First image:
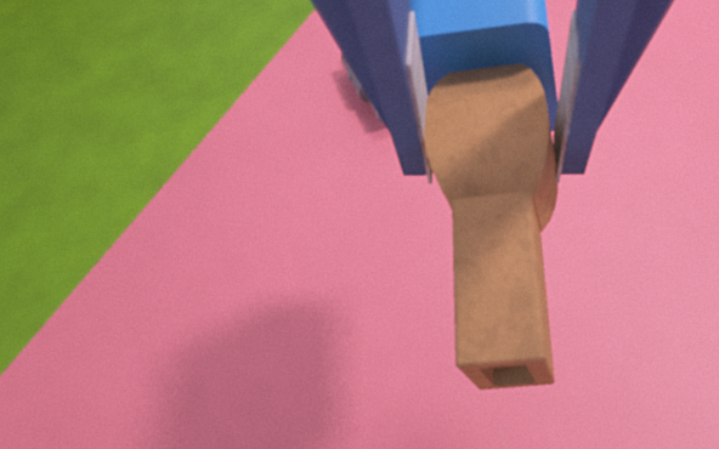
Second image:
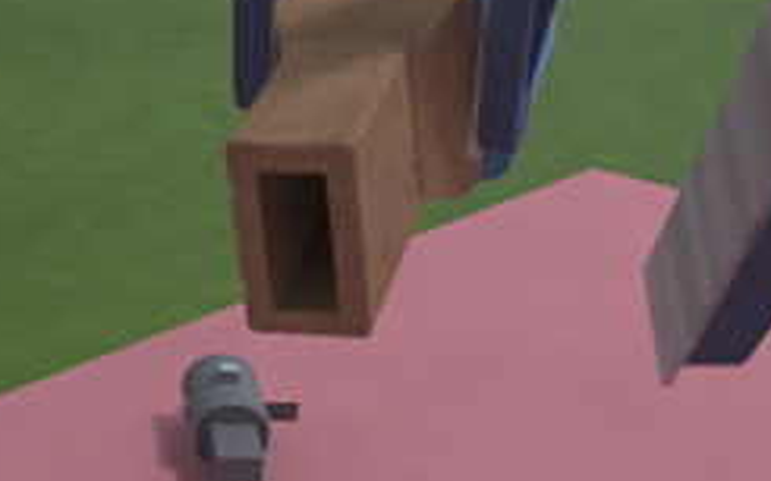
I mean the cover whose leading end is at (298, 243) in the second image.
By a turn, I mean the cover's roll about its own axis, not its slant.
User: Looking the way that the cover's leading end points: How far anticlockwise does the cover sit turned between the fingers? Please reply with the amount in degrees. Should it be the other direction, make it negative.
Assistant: -8
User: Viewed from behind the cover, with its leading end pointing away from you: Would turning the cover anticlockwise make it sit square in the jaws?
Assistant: yes
